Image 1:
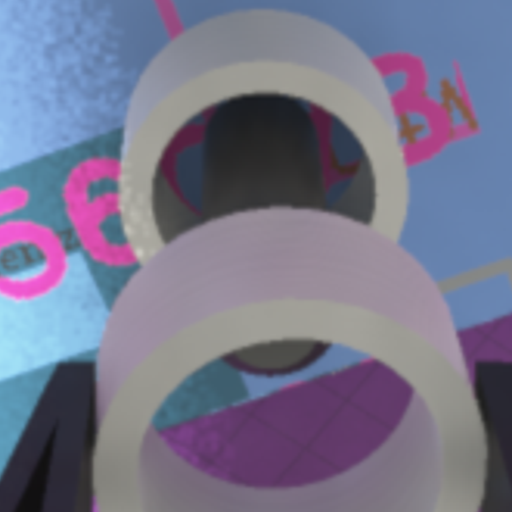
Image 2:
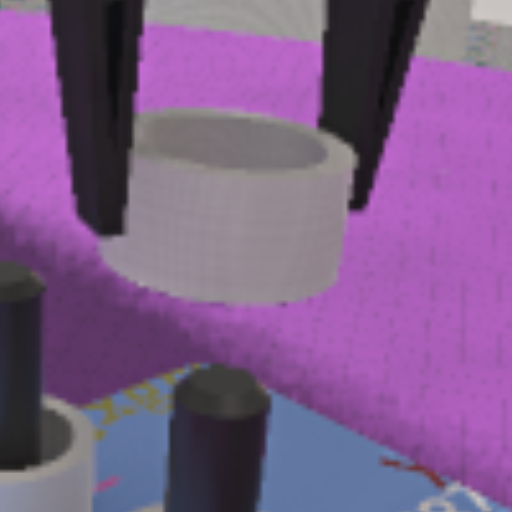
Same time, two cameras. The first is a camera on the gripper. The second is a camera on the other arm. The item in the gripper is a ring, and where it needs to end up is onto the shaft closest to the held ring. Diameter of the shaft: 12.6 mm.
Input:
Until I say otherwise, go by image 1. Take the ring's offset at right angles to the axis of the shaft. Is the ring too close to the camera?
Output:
Yes.
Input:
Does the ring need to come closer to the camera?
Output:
No.
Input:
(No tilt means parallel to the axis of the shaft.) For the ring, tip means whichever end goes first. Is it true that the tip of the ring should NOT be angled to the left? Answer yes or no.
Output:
yes
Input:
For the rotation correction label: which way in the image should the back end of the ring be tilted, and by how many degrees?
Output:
Left, 2°
